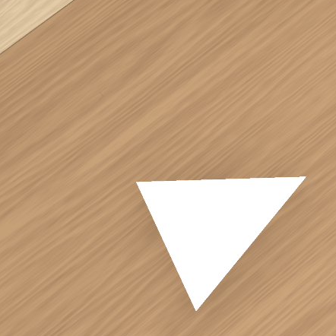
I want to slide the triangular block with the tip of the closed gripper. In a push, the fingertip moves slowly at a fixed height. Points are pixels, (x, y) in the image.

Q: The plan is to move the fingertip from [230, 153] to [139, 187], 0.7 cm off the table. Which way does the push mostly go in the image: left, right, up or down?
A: left

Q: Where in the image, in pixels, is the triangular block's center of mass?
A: [213, 222]

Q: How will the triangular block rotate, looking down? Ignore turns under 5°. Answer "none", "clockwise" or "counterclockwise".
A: counterclockwise
